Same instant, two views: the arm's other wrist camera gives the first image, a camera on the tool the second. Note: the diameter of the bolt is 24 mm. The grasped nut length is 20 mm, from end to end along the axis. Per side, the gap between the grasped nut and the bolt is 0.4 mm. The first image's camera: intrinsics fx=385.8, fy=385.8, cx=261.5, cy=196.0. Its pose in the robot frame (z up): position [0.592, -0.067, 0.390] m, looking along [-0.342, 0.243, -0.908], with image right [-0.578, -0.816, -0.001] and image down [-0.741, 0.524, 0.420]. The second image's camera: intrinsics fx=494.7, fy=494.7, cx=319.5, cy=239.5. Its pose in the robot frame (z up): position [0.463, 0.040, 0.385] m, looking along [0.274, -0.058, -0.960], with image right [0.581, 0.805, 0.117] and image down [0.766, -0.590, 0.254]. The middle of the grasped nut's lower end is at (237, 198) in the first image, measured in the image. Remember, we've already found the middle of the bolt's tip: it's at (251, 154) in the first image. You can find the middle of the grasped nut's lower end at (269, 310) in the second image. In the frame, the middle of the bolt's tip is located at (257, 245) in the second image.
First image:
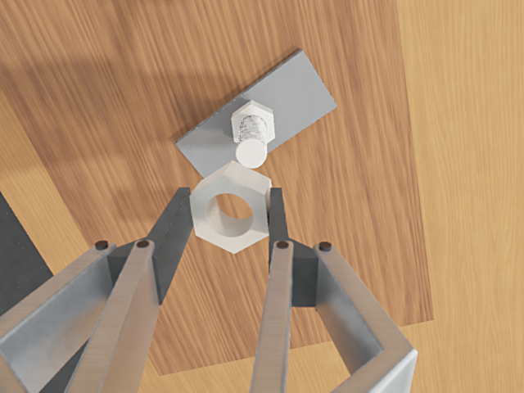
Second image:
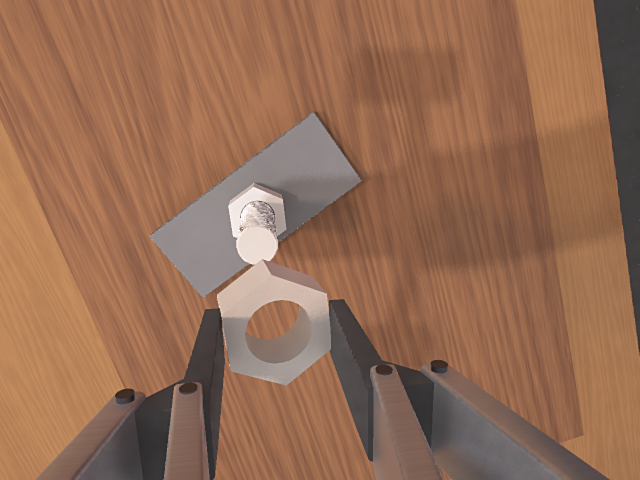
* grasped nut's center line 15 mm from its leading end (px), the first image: (231, 211)
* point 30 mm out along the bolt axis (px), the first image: (249, 168)
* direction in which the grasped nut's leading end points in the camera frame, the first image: [0.16, -0.41, 0.90]
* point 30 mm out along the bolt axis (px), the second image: (257, 261)
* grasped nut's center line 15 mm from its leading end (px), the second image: (276, 326)
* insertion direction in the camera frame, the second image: [-0.12, -0.25, 0.96]
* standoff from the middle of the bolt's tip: 86.5 mm
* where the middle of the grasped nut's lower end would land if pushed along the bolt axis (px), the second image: (266, 251)
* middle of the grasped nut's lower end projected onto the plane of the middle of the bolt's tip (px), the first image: (244, 149)

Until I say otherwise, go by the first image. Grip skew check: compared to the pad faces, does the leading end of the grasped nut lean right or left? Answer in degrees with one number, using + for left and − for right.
-8

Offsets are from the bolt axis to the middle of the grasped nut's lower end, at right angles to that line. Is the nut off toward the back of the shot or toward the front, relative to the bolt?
Toward the front
